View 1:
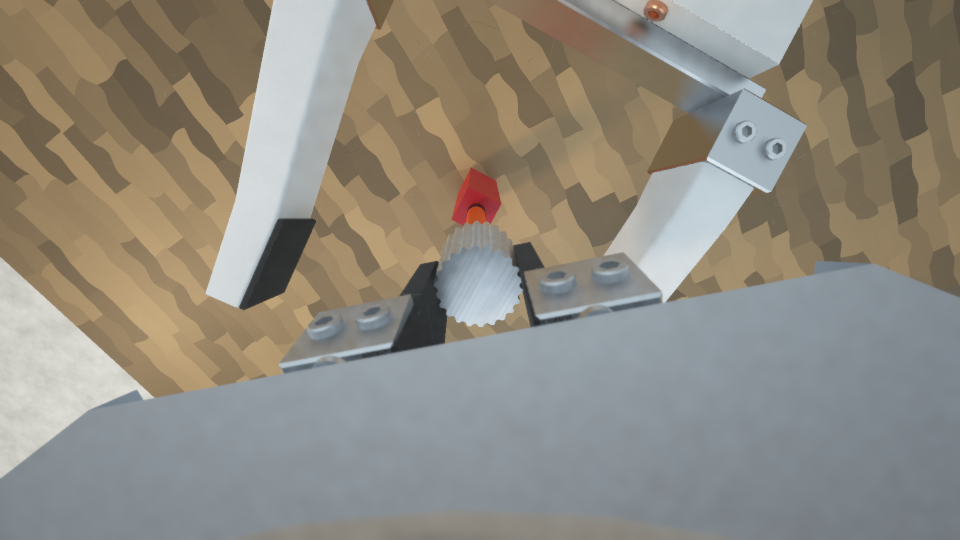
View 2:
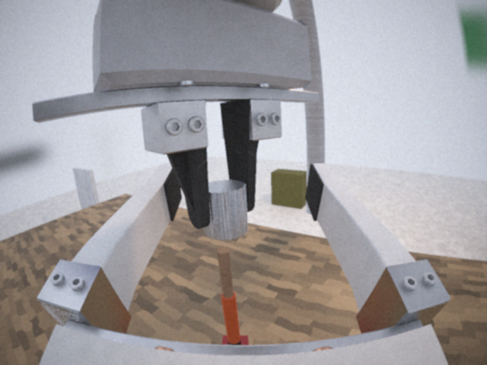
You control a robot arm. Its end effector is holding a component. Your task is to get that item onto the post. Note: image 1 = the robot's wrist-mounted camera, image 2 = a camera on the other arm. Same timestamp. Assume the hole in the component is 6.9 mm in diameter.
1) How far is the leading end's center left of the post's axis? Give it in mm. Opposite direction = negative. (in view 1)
-1.2
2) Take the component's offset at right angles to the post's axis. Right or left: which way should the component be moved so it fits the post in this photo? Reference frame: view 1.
left
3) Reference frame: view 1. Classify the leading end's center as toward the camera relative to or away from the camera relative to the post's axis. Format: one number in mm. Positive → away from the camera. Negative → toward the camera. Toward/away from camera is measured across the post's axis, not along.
-11.6
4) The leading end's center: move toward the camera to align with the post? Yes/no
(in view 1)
no
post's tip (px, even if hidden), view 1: (474, 272)
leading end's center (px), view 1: (478, 256)
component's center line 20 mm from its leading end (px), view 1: (478, 286)
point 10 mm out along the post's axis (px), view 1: (473, 285)
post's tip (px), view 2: (223, 250)
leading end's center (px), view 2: (226, 230)
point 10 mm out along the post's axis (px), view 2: (221, 233)
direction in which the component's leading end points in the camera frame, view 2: [0.06, 0.96, 0.28]
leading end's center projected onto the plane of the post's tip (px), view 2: (229, 261)
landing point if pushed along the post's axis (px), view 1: (478, 237)
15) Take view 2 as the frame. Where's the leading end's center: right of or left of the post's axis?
right
